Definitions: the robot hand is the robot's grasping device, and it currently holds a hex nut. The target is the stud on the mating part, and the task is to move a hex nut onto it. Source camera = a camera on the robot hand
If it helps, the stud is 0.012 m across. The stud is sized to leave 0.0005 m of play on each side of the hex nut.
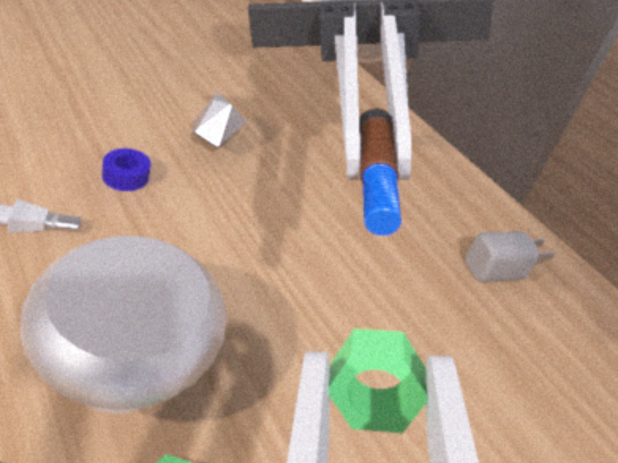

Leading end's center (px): (378, 365)
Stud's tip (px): (382, 223)
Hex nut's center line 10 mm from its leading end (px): (377, 394)
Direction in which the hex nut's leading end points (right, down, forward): [0.17, -0.29, 0.94]
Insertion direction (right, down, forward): [0.08, -0.57, 0.82]

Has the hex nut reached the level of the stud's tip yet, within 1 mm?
No
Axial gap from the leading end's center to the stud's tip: 58.0 mm
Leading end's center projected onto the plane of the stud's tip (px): (370, 202)
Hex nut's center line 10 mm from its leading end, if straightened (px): (380, 404)

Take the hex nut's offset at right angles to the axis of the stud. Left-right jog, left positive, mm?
-3.5 mm

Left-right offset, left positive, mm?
3.5 mm

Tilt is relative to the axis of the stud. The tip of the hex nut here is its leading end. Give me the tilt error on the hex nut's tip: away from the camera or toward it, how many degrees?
Away from the camera, 18.1°

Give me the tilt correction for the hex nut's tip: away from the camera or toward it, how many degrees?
Toward the camera, 18.1°

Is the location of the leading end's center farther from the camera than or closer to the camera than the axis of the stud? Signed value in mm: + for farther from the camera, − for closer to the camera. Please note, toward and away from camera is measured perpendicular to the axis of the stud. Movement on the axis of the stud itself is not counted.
-8.6

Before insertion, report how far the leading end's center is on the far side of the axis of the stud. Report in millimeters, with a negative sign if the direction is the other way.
-8.6
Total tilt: 18.4 deg
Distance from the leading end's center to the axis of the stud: 9.3 mm
